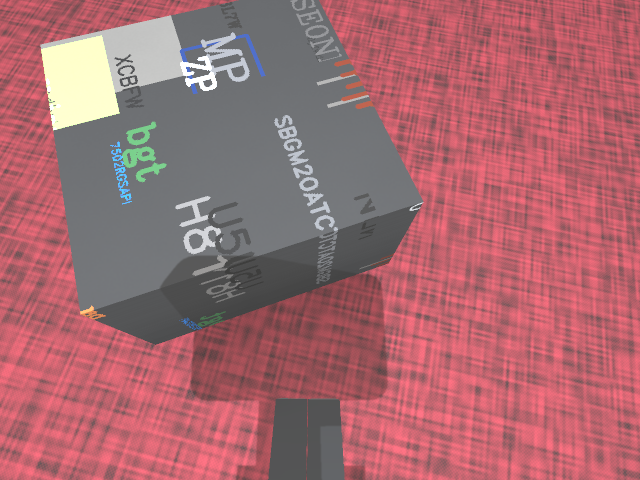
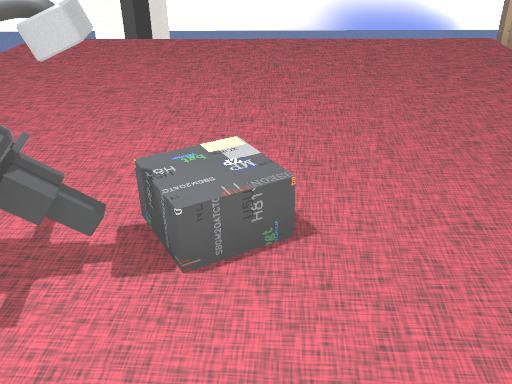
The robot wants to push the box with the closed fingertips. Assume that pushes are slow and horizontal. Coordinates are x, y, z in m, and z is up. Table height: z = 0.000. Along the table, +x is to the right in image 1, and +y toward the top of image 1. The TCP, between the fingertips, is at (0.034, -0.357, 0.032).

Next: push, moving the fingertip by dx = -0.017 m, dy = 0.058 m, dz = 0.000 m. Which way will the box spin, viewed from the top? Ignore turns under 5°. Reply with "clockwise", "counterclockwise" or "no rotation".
no rotation
